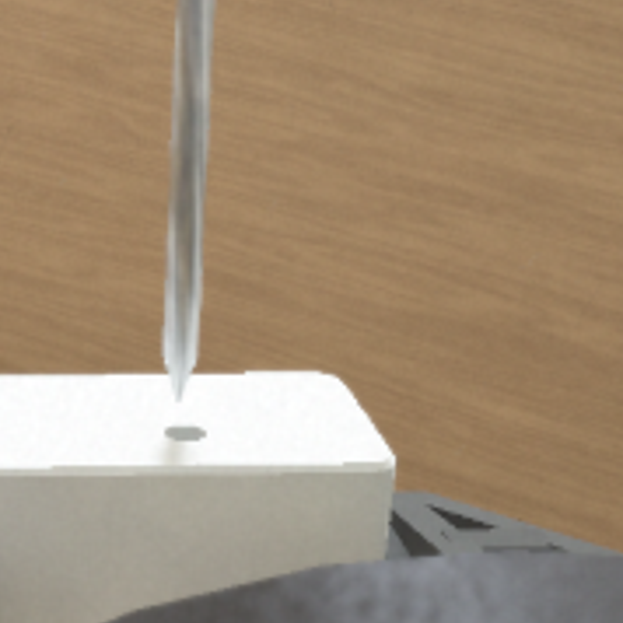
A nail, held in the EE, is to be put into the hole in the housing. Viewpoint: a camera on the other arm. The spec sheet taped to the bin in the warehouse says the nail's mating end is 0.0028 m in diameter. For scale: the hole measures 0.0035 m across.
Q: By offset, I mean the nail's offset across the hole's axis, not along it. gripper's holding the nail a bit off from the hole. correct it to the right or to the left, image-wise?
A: to the right

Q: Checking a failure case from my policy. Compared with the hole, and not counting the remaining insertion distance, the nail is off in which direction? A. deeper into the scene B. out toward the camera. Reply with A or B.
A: A

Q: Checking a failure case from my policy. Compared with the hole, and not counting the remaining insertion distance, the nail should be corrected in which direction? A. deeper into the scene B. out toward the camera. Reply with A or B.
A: B

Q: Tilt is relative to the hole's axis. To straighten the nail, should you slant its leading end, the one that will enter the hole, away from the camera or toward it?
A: toward

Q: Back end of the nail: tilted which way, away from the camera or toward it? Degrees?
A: Toward the camera, 2°
